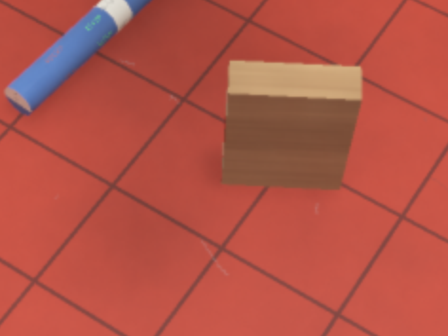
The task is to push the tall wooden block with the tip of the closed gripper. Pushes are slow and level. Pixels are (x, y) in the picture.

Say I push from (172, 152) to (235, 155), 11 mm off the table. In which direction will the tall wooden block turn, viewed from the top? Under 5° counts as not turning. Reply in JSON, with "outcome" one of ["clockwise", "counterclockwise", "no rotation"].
{"outcome": "no rotation"}
